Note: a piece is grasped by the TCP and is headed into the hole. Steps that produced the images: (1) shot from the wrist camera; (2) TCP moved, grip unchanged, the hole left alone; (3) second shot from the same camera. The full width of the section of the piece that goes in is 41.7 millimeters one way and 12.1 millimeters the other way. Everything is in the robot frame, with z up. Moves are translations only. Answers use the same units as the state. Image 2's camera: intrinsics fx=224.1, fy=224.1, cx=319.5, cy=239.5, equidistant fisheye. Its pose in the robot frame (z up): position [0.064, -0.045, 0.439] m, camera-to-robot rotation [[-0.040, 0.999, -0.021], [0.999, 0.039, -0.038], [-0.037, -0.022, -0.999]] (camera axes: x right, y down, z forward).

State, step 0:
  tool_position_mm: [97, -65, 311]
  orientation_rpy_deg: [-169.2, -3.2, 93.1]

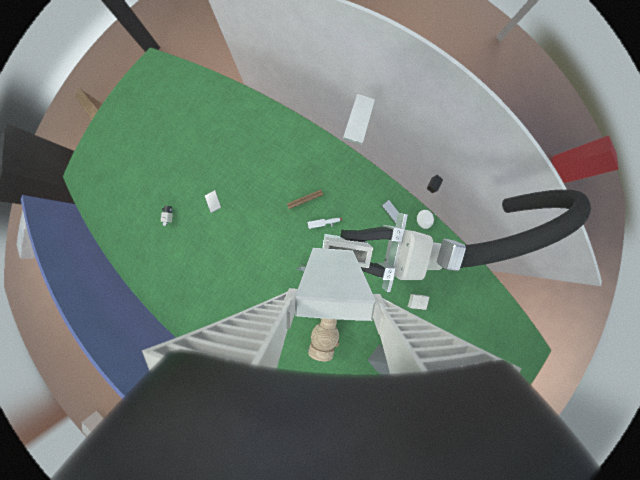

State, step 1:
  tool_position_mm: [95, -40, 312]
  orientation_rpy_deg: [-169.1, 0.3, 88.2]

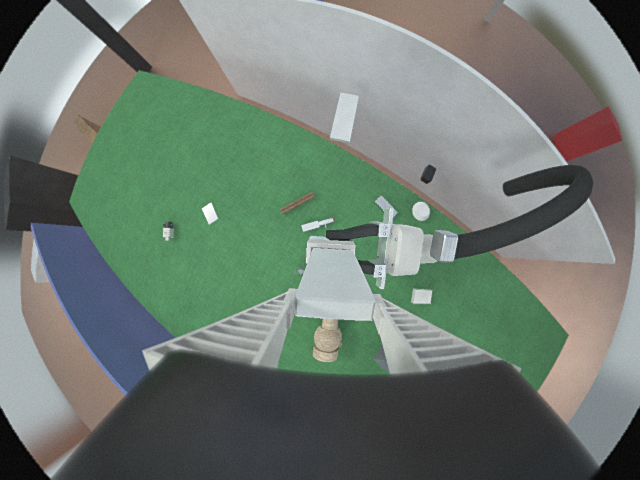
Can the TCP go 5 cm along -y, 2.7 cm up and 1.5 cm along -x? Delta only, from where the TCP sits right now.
[-15, -50, 27]
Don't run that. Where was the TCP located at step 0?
[97, -65, 311]
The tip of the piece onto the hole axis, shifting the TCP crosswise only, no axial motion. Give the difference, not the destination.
[3, -2, -1]
